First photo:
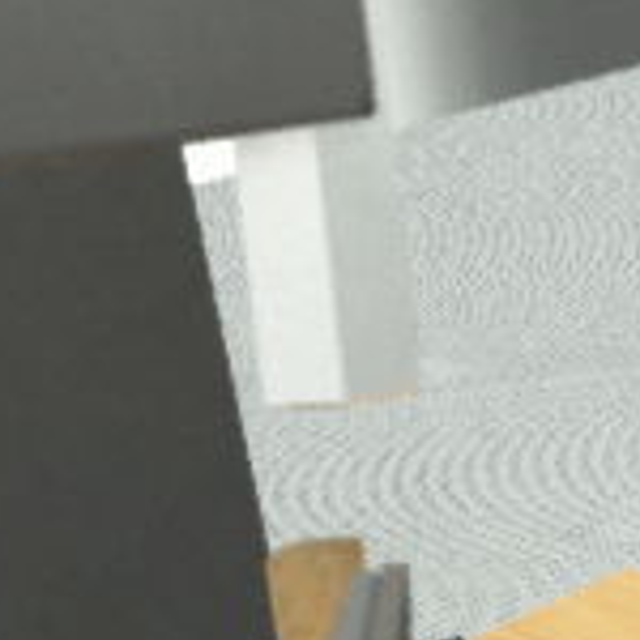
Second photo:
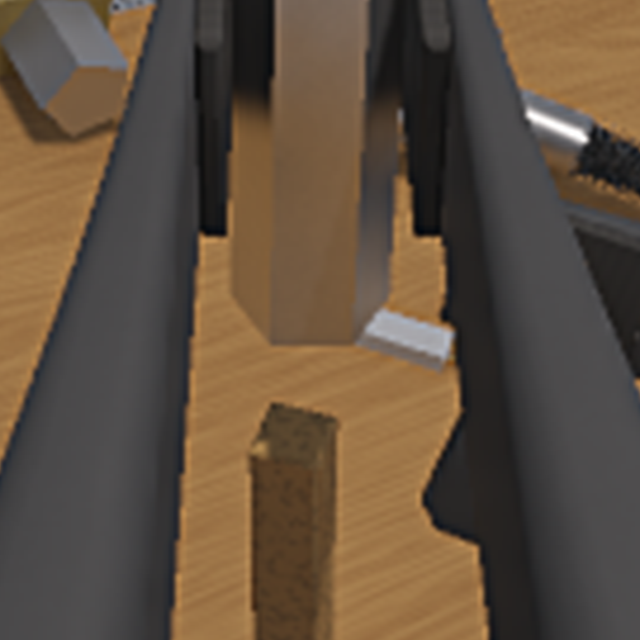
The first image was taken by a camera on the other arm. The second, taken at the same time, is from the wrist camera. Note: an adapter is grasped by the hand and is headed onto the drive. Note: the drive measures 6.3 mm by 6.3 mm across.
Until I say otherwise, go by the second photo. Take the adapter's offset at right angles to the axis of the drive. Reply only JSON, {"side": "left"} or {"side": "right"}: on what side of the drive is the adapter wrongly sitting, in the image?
{"side": "right"}

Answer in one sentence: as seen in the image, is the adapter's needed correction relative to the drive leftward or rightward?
Its needed correction is leftward.

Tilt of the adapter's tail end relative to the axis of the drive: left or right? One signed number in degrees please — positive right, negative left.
1

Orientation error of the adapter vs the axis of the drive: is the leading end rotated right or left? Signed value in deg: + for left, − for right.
1

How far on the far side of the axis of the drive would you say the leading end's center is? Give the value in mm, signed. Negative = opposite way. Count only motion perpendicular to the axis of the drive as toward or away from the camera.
4

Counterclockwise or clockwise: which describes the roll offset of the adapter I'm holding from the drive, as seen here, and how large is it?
Counterclockwise, 18°.

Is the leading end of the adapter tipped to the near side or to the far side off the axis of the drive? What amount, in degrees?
1 degree to the near side

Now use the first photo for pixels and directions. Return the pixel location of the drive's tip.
[313, 546]

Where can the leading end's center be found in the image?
[342, 393]

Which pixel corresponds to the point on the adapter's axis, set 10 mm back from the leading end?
[327, 264]

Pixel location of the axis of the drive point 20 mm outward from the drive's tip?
[278, 295]

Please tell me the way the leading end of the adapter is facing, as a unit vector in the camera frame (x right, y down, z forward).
[0.08, 0.96, 0.26]

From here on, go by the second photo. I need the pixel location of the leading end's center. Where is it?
[310, 299]

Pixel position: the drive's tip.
[294, 432]

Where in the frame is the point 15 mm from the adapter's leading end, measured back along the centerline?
[314, 160]

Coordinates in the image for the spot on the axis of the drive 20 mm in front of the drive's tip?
[294, 260]

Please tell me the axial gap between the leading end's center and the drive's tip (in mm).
12

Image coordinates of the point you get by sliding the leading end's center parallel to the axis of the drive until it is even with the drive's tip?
[309, 398]

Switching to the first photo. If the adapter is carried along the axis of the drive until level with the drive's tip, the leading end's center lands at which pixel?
[363, 543]
